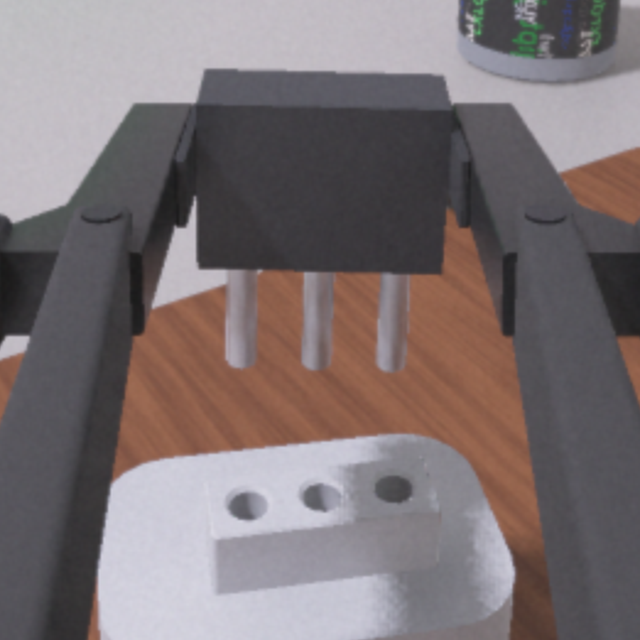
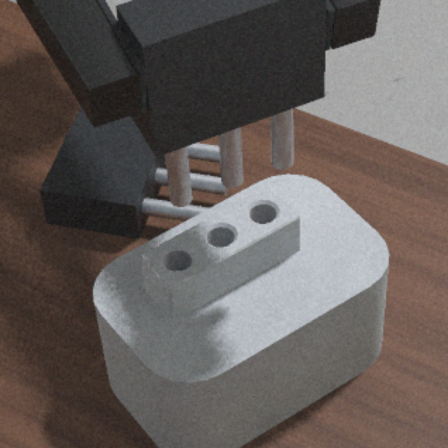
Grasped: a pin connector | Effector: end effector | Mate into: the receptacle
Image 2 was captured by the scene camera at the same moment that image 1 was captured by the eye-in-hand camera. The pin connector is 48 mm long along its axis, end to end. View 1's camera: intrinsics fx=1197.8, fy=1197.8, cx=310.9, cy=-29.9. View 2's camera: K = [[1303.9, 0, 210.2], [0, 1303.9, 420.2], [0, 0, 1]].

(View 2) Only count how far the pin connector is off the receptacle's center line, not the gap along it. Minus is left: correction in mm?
-3.3 mm
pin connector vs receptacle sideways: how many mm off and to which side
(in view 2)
3.3 mm, right
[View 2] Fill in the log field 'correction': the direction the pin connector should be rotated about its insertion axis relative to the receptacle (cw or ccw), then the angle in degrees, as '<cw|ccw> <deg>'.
ccw 10.6
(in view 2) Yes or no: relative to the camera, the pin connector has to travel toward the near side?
No
